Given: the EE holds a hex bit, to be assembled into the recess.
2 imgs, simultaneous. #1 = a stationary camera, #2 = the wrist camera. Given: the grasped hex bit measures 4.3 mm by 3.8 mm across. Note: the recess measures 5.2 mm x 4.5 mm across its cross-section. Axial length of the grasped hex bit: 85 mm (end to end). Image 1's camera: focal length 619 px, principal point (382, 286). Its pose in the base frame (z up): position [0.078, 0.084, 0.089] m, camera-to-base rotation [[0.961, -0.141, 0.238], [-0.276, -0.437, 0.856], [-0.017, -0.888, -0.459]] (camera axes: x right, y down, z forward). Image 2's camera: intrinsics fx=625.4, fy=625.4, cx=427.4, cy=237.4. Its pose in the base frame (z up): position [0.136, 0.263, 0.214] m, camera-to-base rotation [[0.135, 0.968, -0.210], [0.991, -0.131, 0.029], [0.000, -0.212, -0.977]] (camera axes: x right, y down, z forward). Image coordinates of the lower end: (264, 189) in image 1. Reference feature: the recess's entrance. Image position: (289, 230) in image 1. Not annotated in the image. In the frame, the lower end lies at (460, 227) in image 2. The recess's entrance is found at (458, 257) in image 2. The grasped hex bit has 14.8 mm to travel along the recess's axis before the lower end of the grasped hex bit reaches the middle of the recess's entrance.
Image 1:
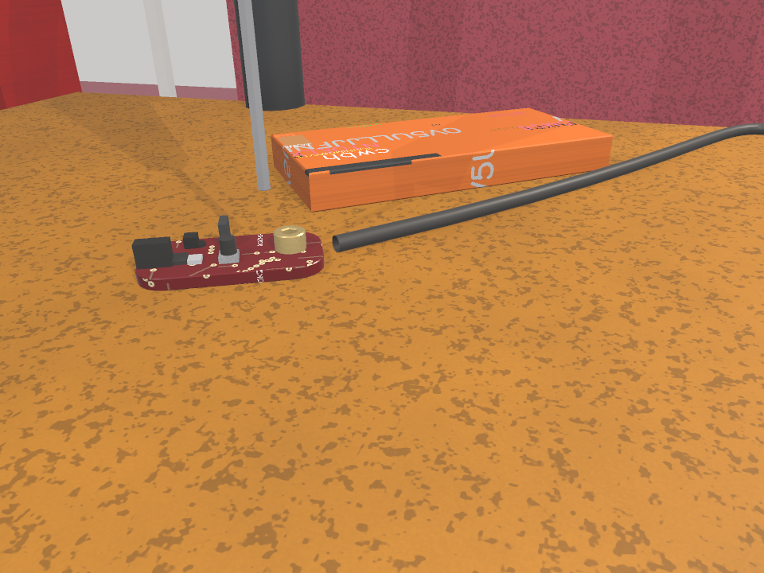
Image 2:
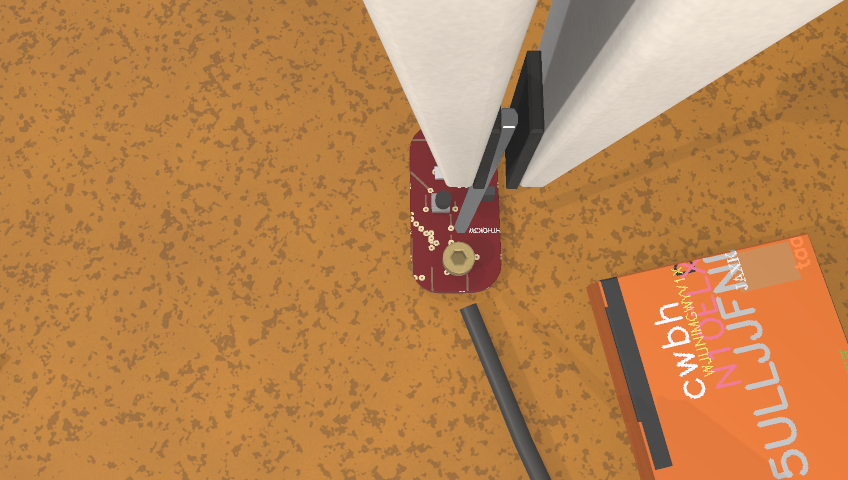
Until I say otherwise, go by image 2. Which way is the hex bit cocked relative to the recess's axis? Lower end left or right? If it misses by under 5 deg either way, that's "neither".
neither
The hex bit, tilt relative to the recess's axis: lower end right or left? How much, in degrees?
left, 3 deg
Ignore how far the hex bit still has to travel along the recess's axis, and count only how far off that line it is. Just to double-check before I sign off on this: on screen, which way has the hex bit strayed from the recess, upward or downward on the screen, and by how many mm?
Upward, 6.6 mm
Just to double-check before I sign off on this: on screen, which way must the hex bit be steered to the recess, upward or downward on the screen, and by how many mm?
Downward, 6.6 mm
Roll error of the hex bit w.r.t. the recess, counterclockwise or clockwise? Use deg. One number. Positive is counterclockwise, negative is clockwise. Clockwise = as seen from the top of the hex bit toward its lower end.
-1
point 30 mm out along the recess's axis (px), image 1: (281, 141)
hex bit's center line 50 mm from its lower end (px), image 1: (246, 20)
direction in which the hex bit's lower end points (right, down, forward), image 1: [0.02, 0.91, 0.42]
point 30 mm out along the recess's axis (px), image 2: (464, 237)
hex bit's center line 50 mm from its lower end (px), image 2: (482, 177)
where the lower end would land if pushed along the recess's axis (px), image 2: (458, 237)
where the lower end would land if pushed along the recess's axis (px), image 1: (269, 232)
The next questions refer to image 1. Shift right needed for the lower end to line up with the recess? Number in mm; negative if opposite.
6.6
